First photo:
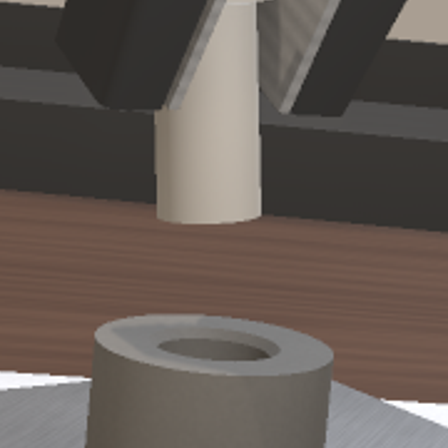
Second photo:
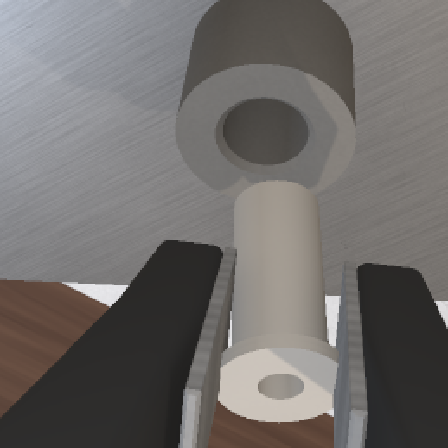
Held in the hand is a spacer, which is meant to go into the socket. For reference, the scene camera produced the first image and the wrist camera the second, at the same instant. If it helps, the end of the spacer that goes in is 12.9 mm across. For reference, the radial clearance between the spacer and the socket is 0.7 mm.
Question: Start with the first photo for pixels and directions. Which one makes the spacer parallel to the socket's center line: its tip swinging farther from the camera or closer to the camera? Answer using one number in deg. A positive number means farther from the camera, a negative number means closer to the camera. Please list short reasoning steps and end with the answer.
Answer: If it were straight, the spacer would be seen about 79° from end-on
It's seen about 81° from end-on
Its rear end leans 81 - 79 = 2° farther from the camera, so its tip points closer to the camera
Answer: 2

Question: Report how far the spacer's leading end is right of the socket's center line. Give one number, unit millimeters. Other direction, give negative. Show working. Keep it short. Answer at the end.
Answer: Tip at [209, 215], socket at [214, 343]
Gap along the axis ≈ 16.4 mm
Pushed straight in, it lands at [197, 345]
Its miss has a component of 16.8 px left
Scale that way ≈ 8.02 px/mm
Offset = 16.8 / 8.02 = 2.1 mm
Answer: -2.1

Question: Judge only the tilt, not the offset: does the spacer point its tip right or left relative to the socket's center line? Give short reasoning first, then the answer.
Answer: Tip at [209, 215]
20 mm back along its center line: [205, 54]
If it were straight, that would be at [223, 56]
The difference has a component of 18.7 px left
At about 8.09 px/mm, that's 18.7 / 8.09 = 2.3 mm
Its rear end leans asin(2.3 / 20) = 7° that way, so its tip points right
Answer: Right

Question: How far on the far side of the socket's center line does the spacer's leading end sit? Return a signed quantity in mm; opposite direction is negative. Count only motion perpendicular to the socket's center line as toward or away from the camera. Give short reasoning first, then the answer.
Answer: The first photo: tip at [209, 215], socket at [214, 343]
The second photo: tip at [276, 209], socket at [265, 137]
Let g be the gap along the axis, d the offset away from the first photo's camera, and s the offset to the right in the first photo
s ≈ -2.1 mm
In the first photo it looks 15.6 mm out along the axis: 0.97 g + 0.24 d = 15.6
In the second photo it looks 2.6 mm across the axis (right is positive): -0.56 d - 0.83 s = 2.6
Solving: g = 16.5 mm, d = -1.5 mm
Answer: -1.5
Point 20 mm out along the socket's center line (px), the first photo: [228, 186]
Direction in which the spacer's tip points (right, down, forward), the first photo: [0.02, 1.00, 0.04]
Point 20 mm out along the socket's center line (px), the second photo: [257, 225]
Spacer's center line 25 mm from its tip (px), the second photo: [280, 358]
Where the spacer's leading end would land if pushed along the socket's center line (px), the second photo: [280, 138]
